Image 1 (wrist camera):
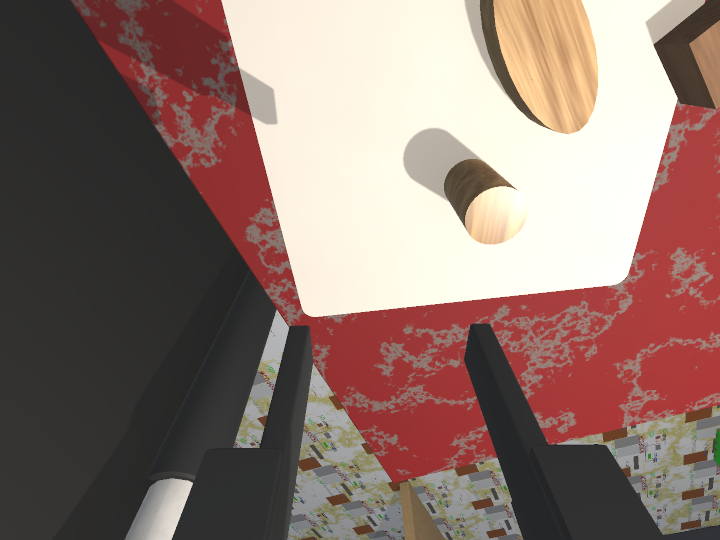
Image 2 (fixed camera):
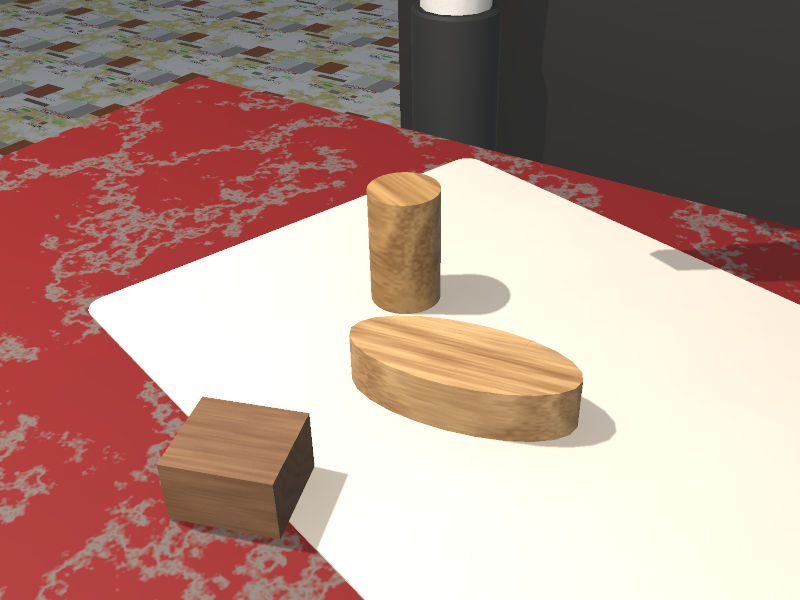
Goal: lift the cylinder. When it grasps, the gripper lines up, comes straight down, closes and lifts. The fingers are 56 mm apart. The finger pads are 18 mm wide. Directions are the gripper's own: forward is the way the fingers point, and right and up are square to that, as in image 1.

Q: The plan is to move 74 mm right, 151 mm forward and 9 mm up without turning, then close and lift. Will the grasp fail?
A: No
